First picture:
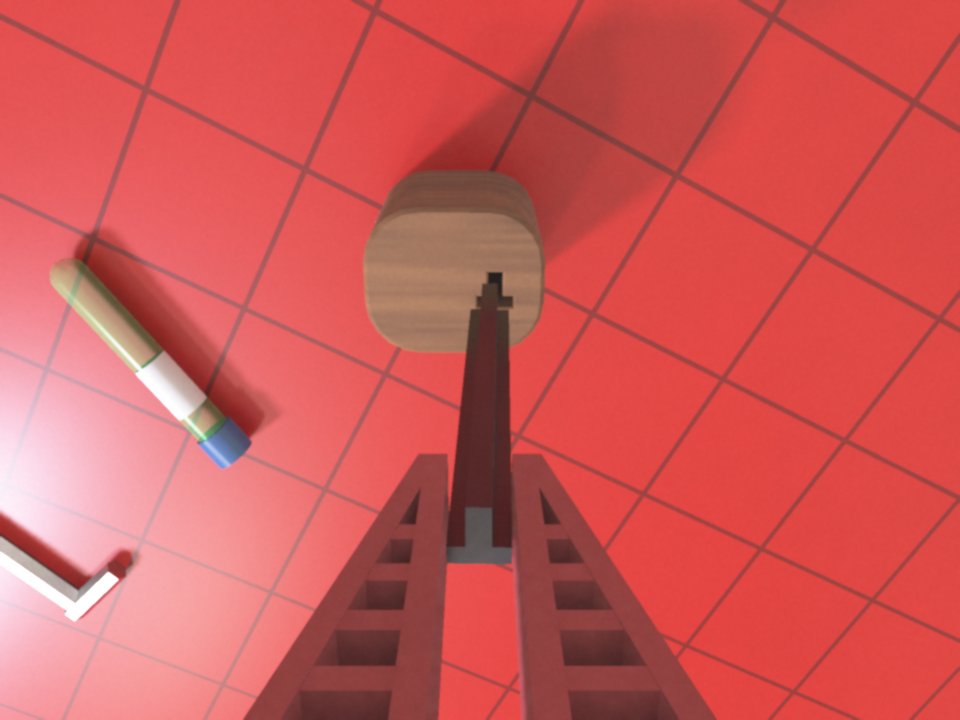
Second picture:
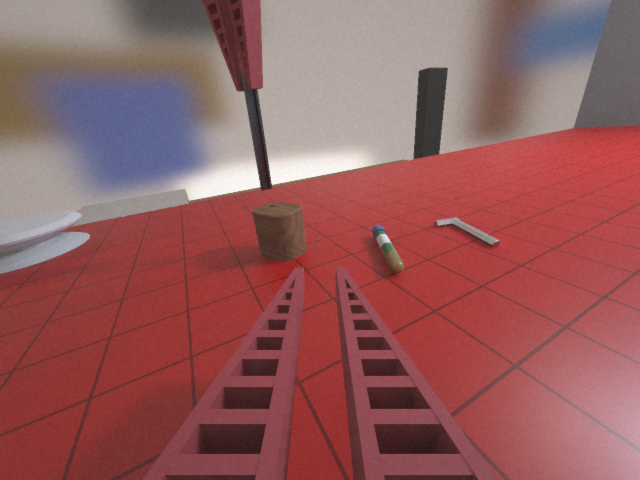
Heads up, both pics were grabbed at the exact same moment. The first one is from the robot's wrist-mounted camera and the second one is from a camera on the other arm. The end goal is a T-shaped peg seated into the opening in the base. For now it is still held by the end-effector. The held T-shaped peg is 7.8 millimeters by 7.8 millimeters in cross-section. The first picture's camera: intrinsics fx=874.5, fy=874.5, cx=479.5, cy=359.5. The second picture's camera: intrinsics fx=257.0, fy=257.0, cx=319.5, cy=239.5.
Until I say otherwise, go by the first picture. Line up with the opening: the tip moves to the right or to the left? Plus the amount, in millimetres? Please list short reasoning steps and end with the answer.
Tip at (489, 302), opening at (495, 290)
Gap along the axis ≈ 16.0 mm
Pushed straight in, it lands at (489, 277)
Its miss has a component of 5.8 px to the left
Scale that way ≈ 4.56 px/mm
Offset = 5.8 / 4.56 = 1.3 mm
Final answer: Right, 1.3 mm

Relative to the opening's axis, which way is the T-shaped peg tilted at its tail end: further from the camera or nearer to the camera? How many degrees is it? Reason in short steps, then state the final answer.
Tip at (489, 302)
50 mm back along its center line: (484, 414)
If it were straight, that would be at (493, 413)
The difference has a component of 0.1 px nearer to the camera
At about 5.99 px/mm, that's 0.1 / 5.99 = 0.0 mm
Its tail end leans asin(0.0 / 50) = 0° that way
Final answer: 0°

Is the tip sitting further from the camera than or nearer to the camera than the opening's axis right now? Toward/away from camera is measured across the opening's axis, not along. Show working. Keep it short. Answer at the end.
The first picture: tip at (489, 302), opening at (495, 290)
The second picture: tip at (265, 189), opening at (270, 206)
Let g be the gap along the axis, d the offset away from the first picture's camera, and s the offset to the right in the first picture
s ≈ -1.3 mm
In the first picture it looks 2.3 mm out along the axis: 0.32 g + 0.95 d + 0.01 s = 2.3
In the second picture it looks 14.5 mm out along the axis: 0.96 g + 0.19 d + 0.2 s = 14.5
Solving: g = 16.0 mm, d = -2.9 mm
Final answer: Nearer

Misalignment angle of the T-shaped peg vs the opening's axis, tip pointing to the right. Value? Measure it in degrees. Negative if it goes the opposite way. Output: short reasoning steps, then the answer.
Tip at (489, 302)
50 mm back along its center line: (484, 414)
If it were straight, that would be at (493, 413)
The difference has a component of 8.7 px to the left
At about 6.7 px/mm, that's 8.7 / 6.7 = 1.3 mm
Its tail end leans asin(1.3 / 50) = 1° that way, so its tip points to the right
Final answer: 1
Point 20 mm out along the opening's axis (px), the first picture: (497, 322)
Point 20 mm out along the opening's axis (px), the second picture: (266, 183)
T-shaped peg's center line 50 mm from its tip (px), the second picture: (255, 123)
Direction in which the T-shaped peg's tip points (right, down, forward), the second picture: [0.07, 0.90, 0.43]
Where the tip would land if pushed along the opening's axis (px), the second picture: (269, 207)

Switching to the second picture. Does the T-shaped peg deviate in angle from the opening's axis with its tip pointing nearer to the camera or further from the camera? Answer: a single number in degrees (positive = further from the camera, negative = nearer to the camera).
1

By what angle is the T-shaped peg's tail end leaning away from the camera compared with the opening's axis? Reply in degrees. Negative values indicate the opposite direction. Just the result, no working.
-1
